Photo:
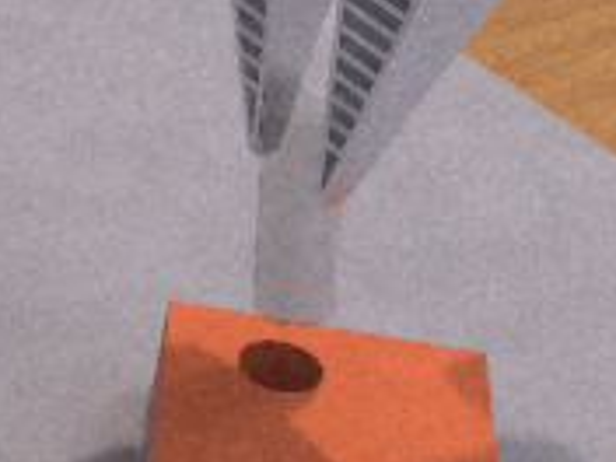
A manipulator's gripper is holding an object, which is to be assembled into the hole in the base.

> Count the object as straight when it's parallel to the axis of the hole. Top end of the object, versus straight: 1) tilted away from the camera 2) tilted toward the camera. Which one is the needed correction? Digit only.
2

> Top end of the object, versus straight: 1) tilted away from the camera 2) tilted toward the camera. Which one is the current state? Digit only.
1

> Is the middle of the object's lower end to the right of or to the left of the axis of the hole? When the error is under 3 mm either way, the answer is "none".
none

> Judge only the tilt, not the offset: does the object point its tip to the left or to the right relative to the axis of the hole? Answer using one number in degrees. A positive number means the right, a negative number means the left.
8

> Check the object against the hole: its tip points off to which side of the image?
Right
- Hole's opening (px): x=280, y=366
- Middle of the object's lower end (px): x=294, y=307
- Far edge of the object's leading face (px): x=298, y=289
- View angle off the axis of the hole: 56°
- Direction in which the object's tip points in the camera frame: [0.00, 0.92, 0.39]
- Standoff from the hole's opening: 17.8 mm
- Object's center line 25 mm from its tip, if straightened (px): x=313, y=222
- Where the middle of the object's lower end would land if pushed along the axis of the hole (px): x=280, y=366
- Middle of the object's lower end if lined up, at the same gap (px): x=293, y=307
